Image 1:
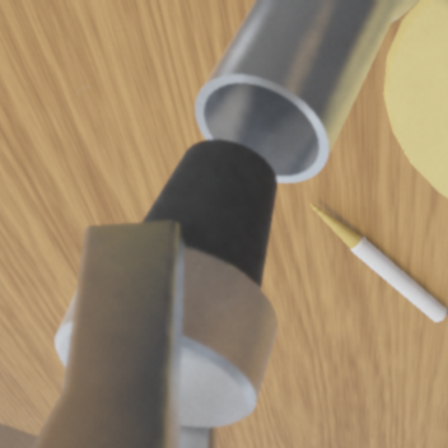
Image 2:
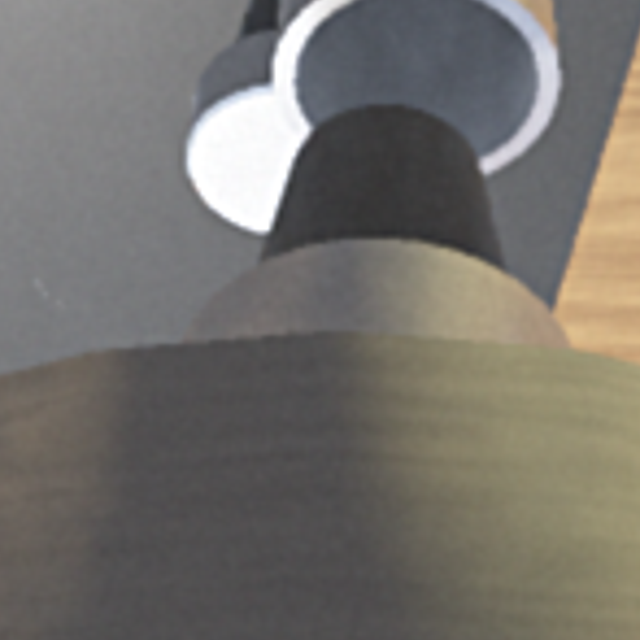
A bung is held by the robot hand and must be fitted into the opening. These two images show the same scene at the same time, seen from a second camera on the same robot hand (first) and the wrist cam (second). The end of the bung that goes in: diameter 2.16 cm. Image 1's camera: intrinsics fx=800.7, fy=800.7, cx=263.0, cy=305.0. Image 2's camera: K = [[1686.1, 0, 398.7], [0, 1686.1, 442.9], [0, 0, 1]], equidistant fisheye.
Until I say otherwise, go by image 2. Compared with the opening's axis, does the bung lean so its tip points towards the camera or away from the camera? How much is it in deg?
Away, 7°

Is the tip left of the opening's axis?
Yes

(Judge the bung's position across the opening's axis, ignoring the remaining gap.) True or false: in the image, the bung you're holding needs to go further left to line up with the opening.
False
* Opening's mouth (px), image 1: [260, 132]
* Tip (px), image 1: [229, 175]
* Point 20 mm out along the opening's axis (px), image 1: [216, 214]
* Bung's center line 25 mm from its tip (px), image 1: [185, 295]
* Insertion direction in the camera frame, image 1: [0.37, -0.80, 0.48]
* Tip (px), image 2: [385, 185]
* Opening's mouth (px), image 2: [416, 84]
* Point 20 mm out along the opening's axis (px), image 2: [415, 241]
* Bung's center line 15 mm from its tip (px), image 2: [381, 299]
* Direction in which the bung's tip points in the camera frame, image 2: [0.02, -0.71, 0.70]
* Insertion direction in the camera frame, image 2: [0.01, -0.79, 0.61]
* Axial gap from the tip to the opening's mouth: 13 mm
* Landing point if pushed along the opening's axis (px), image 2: [387, 85]
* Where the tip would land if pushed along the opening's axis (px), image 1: [258, 121]
